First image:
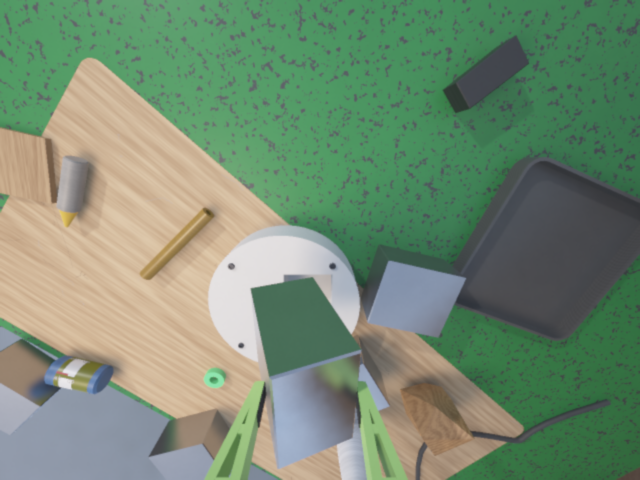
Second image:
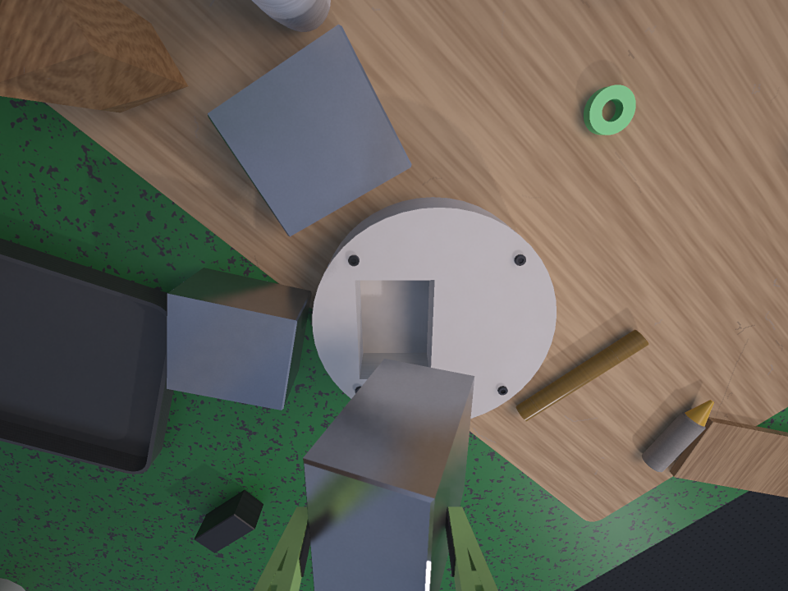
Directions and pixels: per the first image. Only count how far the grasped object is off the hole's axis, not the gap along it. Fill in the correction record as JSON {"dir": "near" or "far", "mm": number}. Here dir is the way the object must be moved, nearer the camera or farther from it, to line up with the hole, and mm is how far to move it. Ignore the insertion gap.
{"dir": "far", "mm": 17.3}
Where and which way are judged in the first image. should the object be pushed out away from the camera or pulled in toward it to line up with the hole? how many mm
pushed out away from the camera, 17.3 mm
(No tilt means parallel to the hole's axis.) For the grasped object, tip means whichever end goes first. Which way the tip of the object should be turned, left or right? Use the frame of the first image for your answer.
It should be turned to the right.
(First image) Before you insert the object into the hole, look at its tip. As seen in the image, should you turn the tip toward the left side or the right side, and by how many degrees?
The right side, 21 degrees
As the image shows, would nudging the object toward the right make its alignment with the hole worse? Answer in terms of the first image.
No
